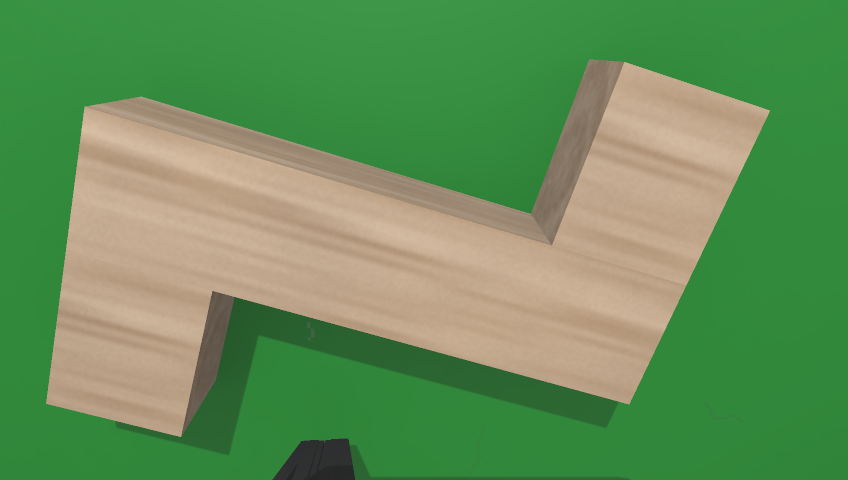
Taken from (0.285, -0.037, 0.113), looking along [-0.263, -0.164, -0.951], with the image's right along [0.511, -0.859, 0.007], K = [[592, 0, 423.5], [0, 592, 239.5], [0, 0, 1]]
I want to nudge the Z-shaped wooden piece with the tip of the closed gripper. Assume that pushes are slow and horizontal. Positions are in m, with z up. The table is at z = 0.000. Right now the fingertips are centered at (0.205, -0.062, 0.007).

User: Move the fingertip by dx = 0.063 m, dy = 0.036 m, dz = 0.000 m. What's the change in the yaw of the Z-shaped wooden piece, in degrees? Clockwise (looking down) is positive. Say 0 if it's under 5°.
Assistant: 32
